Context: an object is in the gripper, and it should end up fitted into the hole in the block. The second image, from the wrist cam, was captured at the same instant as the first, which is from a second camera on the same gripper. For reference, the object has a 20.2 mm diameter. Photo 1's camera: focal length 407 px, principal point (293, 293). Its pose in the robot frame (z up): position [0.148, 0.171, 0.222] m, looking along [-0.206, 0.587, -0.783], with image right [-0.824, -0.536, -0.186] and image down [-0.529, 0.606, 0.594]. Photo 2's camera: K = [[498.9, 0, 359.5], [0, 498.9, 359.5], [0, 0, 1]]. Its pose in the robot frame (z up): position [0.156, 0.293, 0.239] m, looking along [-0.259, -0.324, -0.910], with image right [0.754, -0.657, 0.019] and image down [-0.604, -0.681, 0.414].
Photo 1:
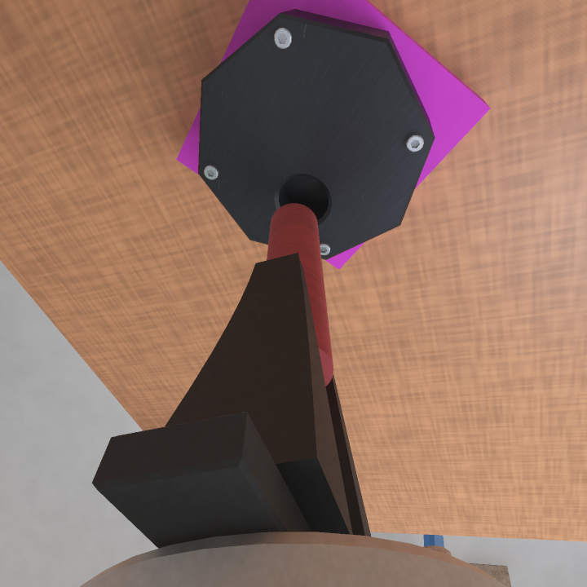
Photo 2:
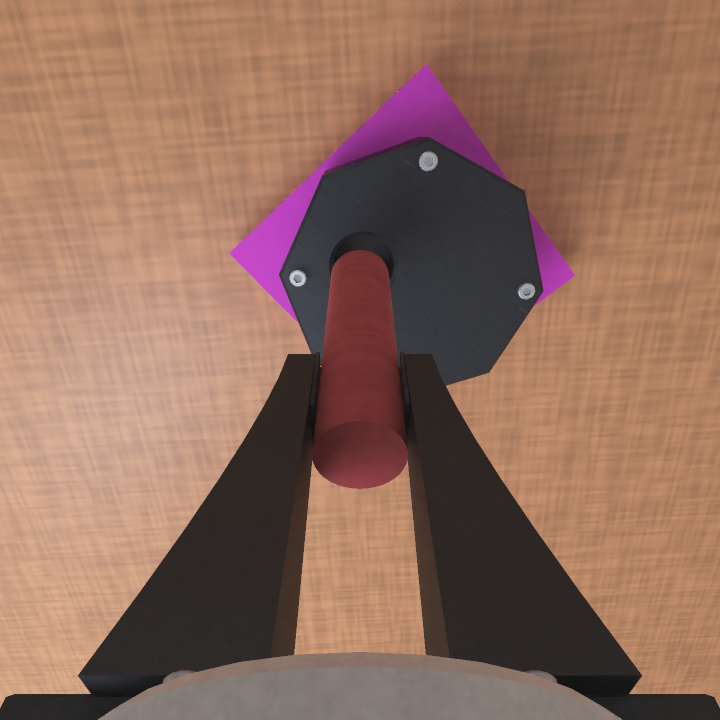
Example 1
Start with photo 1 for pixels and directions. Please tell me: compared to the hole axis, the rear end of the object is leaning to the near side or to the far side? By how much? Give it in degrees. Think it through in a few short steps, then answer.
Tip at (294, 225)
20 mm back along its center line: (294, 248)
If it were straight, that would be at (284, 249)
The difference has a component of 4.0 px to the near side
At about 2.17 px/mm, that's 4.0 / 2.17 = 1.8 mm
Its rear end leans asin(1.8 / 20) = 5° that way, so its tip points to the far side
=> Near side, 5°

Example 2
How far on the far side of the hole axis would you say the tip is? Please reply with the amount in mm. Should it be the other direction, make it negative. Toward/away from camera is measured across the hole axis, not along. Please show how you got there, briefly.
Photo 1: tip at (294, 225), hole at (302, 202)
Photo 2: tip at (359, 277), hole at (363, 266)
Let g be the gap along the axis, d the offset away from photo 1's camera, and s the offset to the right in photo 1
s ≈ 0.2 mm
In photo 1 it looks 10.4 mm out along the axis: 0.44 g + 0.9 d = 10.4
In photo 2 it looks 3.5 mm out along the axis: 0.24 g - 0.64 d + 0.73 s = 3.5
Solving: g = 19.4 mm, d = 2.1 mm
=> 2.1

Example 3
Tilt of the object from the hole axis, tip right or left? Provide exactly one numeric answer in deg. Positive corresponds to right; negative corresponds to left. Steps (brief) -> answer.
Tip at (294, 225)
20 mm back along its center line: (294, 248)
If it were straight, that would be at (284, 249)
The difference has a component of 8.4 px right
At about 2.57 px/mm, that's 8.4 / 2.57 = 3.3 mm
Its rear end leans asin(3.3 / 20) = 9° that way, so its tip points left
=> -9
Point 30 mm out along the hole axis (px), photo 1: (290, 233)
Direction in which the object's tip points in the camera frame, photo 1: [0.00, -0.58, 0.82]
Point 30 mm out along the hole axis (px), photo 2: (366, 288)
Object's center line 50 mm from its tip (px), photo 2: (359, 359)
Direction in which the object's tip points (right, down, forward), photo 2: [0.00, -0.58, 0.82]
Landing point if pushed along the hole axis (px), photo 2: (359, 264)
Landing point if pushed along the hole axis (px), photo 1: (301, 206)
